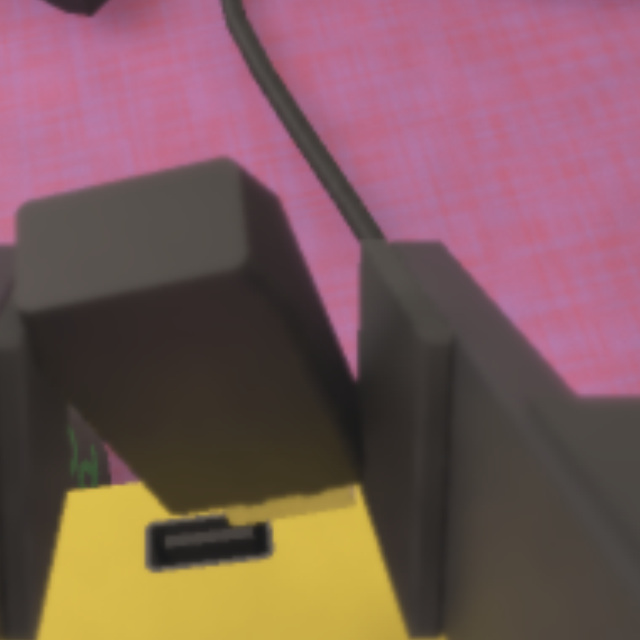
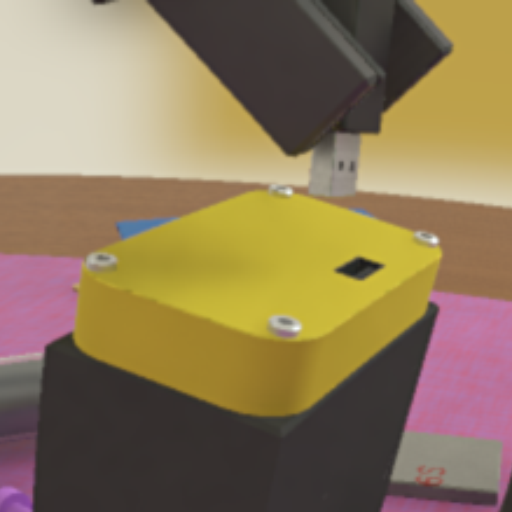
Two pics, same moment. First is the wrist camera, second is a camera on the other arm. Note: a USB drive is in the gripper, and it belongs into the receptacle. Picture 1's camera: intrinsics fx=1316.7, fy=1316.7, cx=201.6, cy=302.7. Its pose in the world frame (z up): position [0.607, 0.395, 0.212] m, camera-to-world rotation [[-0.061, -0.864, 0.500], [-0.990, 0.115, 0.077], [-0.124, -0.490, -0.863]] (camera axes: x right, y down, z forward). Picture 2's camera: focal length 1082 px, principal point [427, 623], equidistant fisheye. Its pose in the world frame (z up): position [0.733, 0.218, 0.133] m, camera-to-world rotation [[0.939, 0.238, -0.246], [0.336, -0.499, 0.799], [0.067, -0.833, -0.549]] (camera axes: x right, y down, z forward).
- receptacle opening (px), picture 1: [208, 540]
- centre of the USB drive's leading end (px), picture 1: [292, 494]
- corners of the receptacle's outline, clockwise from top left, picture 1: [149, 526], [265, 512], [269, 554], [150, 568]
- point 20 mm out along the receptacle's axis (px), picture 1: [180, 431]
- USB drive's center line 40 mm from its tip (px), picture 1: [169, 301]
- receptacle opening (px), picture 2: [359, 268]
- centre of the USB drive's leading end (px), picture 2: [332, 196]
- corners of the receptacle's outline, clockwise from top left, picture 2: [335, 271], [360, 257], [383, 265], [359, 279]
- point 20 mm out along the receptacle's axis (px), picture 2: [384, 171]
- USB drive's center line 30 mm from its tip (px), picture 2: [348, 35]
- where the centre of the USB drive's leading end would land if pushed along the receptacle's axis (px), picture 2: [314, 270]
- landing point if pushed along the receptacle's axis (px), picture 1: [304, 574]

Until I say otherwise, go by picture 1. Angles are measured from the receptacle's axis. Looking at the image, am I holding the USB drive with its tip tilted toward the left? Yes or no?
No

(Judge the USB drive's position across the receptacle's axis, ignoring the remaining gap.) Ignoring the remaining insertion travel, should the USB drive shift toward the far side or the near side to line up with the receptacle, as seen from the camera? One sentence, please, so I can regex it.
It should shift toward the far side.

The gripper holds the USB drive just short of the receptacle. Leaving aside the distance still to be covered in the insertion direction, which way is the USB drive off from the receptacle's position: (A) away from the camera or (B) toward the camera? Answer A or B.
B

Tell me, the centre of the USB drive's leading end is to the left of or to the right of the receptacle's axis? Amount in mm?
right, 9 mm

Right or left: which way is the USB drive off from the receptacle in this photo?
It's off to the right.

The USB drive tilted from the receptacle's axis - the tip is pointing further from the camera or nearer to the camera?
further

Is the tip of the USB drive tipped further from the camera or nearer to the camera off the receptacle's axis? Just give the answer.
further

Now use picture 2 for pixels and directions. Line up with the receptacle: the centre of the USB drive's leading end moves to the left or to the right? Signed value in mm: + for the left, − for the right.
-8

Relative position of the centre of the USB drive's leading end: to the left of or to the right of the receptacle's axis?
left
